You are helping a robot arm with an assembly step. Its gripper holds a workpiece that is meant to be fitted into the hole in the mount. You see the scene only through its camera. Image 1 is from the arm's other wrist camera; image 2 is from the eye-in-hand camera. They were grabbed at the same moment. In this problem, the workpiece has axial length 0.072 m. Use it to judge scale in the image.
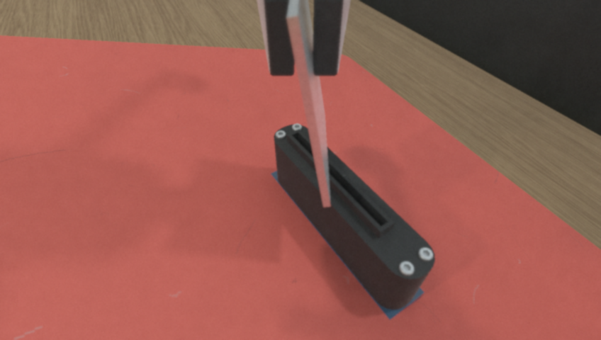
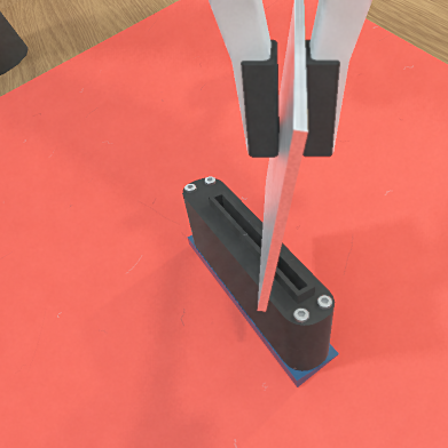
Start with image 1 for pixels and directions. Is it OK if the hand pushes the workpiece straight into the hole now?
No. Swing the workpiece's back end 10° to the right and 5° toward the viewer, pivoting on its leading end. Turn it 34° anticlockwise, as seen from its back end. Shift the workpiece 5.3 mm to the right and 6.5 mm toward the viewer. Then push it straight in.
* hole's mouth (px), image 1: x=334, y=173
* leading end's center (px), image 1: x=324, y=154
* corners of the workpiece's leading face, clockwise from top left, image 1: x=319, y=116, x=325, y=115, x=330, y=206, x=323, y=207
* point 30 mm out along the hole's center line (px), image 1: x=339, y=123
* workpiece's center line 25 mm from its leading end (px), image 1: x=316, y=108
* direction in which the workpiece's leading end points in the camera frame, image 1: [0.17, 0.73, 0.66]
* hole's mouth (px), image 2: x=255, y=236
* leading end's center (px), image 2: x=265, y=238
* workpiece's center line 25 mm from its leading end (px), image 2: x=274, y=191
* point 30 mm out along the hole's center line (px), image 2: x=250, y=174
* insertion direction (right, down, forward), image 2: [0.01, 0.67, 0.74]
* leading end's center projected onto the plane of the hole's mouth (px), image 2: x=266, y=248
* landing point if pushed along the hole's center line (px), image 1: x=323, y=162

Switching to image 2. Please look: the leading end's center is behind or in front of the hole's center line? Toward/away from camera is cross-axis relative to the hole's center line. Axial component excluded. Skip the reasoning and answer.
in front

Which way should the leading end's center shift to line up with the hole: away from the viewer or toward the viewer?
away
